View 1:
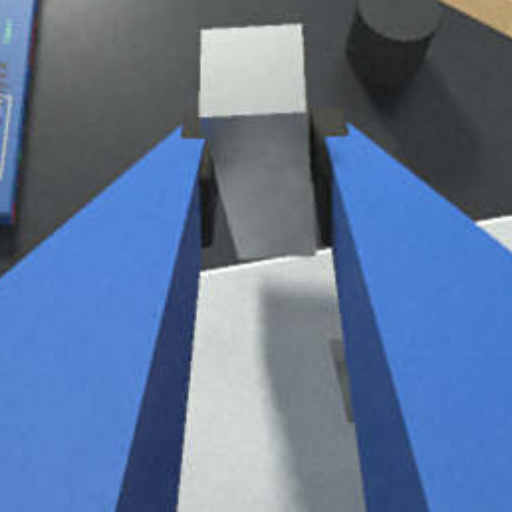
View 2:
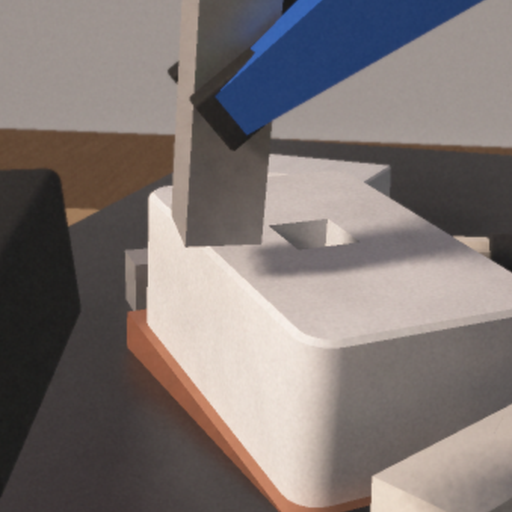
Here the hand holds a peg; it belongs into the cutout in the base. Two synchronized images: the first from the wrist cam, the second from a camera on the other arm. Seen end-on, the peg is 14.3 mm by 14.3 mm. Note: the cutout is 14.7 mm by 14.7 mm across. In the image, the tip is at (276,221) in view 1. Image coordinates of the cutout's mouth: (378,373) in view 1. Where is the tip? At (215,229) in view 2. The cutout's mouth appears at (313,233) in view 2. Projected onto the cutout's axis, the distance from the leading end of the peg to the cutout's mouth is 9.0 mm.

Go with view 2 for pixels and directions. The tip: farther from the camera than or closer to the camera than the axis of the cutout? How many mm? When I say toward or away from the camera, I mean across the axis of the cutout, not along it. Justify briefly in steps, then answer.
View 2: tip at (215,229), cutout at (313,233)
View 1: tip at (276,221), cutout at (378,373)
Let g be the gap along the axis, d the offset away from view 2's camera, and s the offset to the right in view 2
s ≈ -19.7 mm
In view 2 it looks -0.6 mm out along the axis: 0.93 g + 0.36 d + 0.02 s = -0.6
In view 1 it looks -26.9 mm across the axis (right is positive): 0.99 d + 0.15 s = -26.9
Solving: g = 9.1 mm, d = -24.2 mm
=> Closer, 24.2 mm

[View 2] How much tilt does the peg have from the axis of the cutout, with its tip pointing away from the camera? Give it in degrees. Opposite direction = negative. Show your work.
If it were straight, the peg would be seen about 69° from end-on
It's seen about 65° from end-on
Its back end leans 69 - 65 = 4° closer to the camera, so its tip points farther from the camera
=> +4

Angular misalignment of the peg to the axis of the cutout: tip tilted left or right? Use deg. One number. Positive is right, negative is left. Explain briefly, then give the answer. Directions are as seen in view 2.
Tip at (215,229)
30 mm back along its center line: (225,75)
If it were straight, that would be at (221,73)
The difference has a component of 4.9 px right
At about 5.62 px/mm, that's 4.9 / 5.62 = 0.9 mm
Its back end leans asin(0.9 / 30) = 2° that way, so its tip points left
=> -2

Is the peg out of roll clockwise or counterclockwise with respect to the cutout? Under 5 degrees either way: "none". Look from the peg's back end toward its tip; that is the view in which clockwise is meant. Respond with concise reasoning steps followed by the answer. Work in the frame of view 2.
Across its tip, its midline runs from (177,230) to (252,228)
Matched to the cutout, that would run from (179,233) to (249,225)
So it's rolled about 10° clockwise
=> Clockwise

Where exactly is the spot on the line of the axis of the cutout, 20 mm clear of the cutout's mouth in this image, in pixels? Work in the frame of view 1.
(390,341)

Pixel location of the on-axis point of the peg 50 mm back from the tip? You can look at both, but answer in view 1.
(254,83)

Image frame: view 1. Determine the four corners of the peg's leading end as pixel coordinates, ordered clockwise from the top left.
(238,188), (313,184), (316,256), (238,259)

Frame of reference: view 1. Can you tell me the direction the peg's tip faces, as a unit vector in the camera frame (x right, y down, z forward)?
[0.09, 0.54, 0.84]

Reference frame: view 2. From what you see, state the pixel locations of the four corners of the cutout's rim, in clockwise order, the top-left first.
(268,225), (327,218), (360,241), (298,250)

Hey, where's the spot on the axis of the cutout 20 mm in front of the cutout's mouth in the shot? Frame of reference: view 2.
(320,143)

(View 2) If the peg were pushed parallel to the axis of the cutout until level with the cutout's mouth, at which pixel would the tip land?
(213,273)

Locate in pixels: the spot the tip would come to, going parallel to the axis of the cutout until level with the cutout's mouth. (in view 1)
(276,239)

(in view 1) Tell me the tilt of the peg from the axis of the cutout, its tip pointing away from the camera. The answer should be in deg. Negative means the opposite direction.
+1

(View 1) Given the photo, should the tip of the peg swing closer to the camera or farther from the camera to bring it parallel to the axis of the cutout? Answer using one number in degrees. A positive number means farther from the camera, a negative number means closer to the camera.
-1

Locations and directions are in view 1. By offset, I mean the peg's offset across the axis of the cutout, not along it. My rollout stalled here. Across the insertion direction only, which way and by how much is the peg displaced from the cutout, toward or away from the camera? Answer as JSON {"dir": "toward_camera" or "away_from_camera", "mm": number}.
{"dir": "away_from_camera", "mm": 21.8}

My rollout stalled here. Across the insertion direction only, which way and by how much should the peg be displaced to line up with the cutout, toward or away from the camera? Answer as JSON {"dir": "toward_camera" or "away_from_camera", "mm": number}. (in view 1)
{"dir": "toward_camera", "mm": 21.8}
